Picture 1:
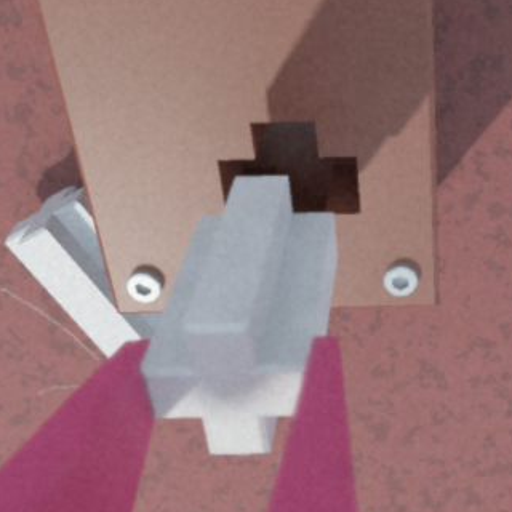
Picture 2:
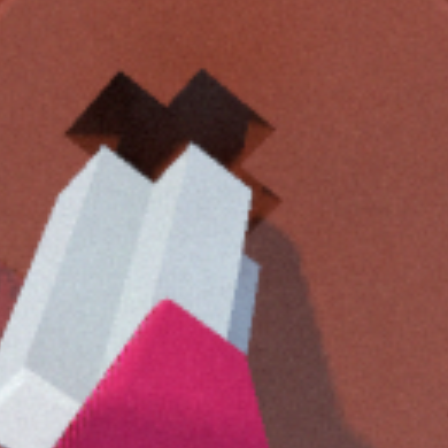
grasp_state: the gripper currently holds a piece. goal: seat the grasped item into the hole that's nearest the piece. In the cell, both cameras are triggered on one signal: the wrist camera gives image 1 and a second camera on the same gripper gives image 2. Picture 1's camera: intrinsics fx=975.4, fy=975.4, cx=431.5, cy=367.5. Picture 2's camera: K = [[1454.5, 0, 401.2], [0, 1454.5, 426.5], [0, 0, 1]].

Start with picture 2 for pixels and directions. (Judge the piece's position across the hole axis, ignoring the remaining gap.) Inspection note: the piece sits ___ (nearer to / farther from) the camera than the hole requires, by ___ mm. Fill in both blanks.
Nearer to, 1.0 mm
